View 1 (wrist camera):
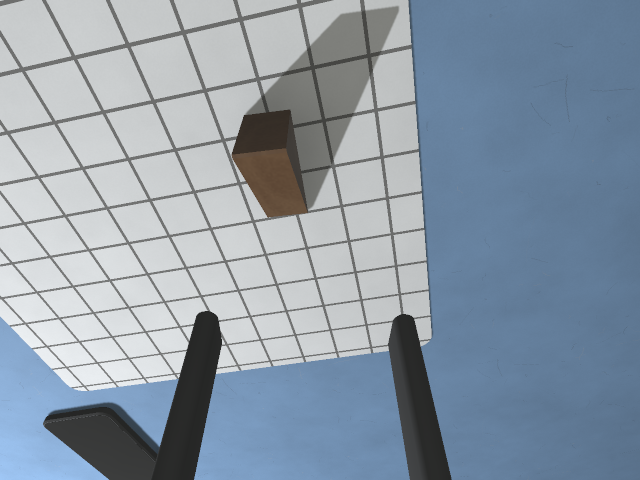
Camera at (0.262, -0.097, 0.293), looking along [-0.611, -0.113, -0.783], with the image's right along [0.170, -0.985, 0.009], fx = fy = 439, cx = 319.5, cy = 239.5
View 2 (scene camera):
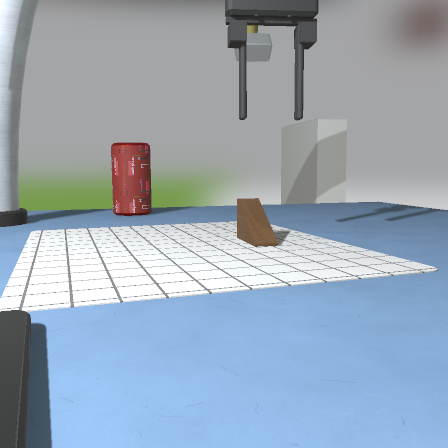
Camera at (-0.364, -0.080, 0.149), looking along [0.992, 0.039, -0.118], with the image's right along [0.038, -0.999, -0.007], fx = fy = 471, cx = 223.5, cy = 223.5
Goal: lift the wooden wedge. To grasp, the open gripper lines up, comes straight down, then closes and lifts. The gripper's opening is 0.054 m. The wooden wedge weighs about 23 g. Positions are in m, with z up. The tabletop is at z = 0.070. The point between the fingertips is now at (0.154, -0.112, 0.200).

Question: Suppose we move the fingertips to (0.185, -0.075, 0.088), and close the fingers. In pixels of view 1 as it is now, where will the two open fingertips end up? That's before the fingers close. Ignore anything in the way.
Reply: (184, 89) and (300, 92)

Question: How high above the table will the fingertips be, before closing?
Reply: 0.018 m

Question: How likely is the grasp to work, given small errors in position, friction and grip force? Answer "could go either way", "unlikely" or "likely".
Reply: unlikely
